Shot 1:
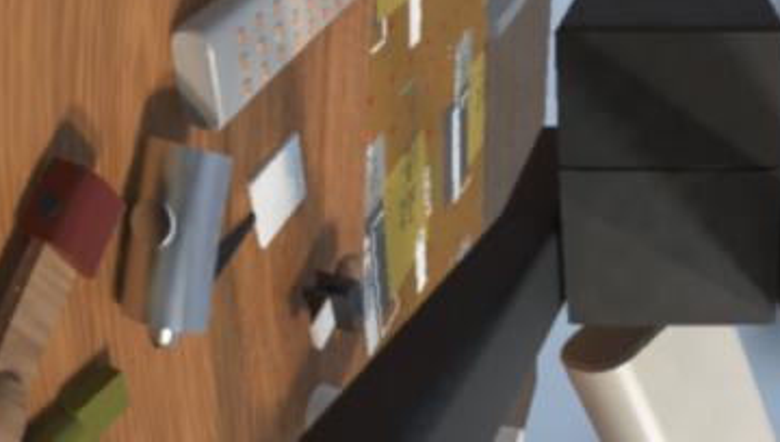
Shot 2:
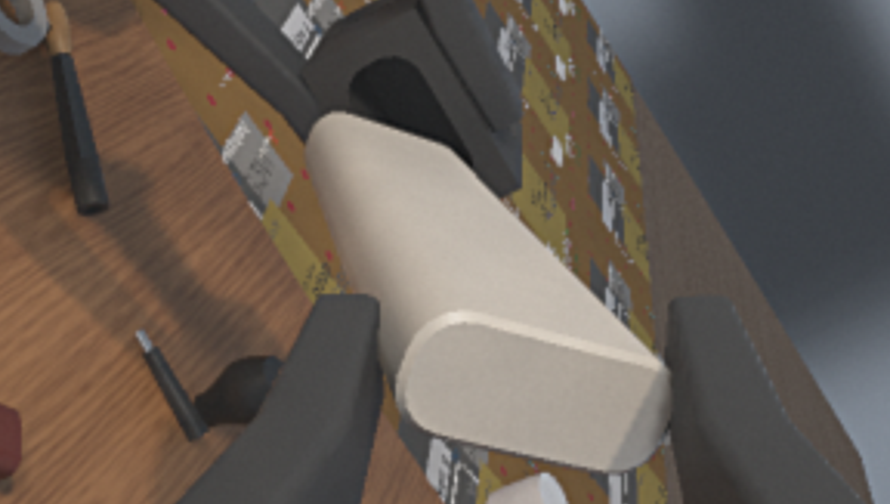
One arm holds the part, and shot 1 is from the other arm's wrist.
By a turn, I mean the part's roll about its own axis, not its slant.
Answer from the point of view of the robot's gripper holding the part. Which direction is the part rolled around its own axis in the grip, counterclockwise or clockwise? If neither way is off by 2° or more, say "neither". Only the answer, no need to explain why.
clockwise
